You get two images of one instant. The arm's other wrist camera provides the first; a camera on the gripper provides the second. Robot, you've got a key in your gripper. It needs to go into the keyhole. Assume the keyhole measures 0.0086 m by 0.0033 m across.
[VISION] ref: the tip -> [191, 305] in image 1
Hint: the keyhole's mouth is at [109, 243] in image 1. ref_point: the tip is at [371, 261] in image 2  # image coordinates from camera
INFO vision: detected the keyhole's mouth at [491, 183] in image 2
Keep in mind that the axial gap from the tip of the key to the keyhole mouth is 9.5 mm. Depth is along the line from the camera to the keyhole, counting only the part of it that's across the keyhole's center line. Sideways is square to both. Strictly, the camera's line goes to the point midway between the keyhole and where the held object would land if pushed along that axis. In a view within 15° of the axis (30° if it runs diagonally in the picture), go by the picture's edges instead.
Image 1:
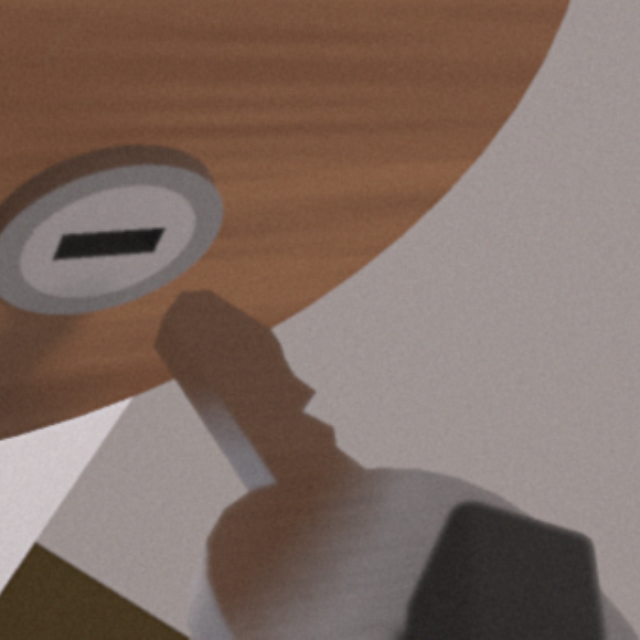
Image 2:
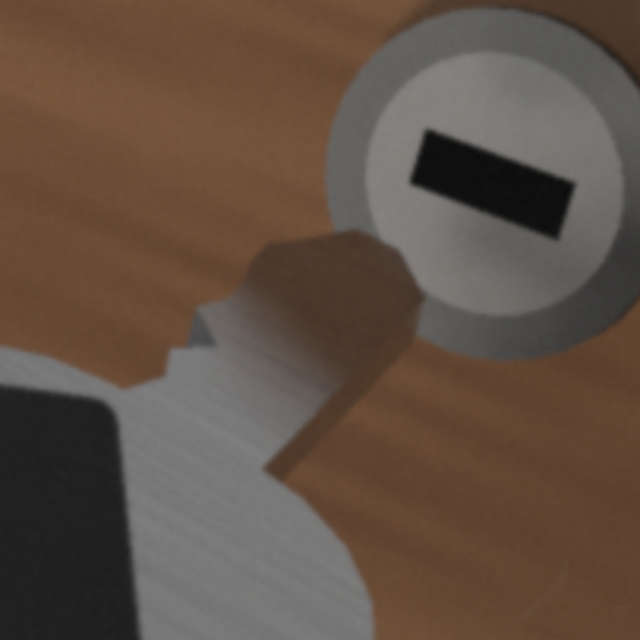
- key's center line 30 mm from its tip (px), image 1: [393, 591]
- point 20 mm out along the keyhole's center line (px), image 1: [191, 460]
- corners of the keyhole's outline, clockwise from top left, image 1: [62, 233], [166, 226], [153, 252], [51, 260]
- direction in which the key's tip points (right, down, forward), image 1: [-0.53, -0.53, 0.66]
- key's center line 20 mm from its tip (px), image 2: [181, 441]
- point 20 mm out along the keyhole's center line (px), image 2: [365, 218]
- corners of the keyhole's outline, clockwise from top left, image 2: [425, 127], [576, 182], [558, 241], [408, 184]
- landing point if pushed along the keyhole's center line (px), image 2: [429, 241]
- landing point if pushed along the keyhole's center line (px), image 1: [151, 207]
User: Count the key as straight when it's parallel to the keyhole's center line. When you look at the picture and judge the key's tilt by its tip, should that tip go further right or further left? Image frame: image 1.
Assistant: The tip should go further right.
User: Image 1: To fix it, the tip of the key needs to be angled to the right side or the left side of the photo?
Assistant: It needs to be angled to the right side.
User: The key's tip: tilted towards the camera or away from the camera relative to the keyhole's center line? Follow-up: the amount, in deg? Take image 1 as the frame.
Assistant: away, 15.5 degrees
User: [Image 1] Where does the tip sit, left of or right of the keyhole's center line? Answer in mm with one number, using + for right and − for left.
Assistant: 4.0
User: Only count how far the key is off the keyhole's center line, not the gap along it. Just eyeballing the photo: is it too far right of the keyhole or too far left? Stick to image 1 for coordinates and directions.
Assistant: It's too far right.
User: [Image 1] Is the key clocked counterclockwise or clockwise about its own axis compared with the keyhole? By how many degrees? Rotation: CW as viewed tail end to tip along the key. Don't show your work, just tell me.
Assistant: clockwise, 4.8 degrees
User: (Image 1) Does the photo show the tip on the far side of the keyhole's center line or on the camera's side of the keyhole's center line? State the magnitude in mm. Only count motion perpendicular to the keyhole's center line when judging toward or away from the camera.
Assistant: camera's side, 2.6 mm
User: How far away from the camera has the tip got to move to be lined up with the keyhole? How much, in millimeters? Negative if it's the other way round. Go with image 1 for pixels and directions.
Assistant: 2.6
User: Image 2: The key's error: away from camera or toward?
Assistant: Away from the camera.
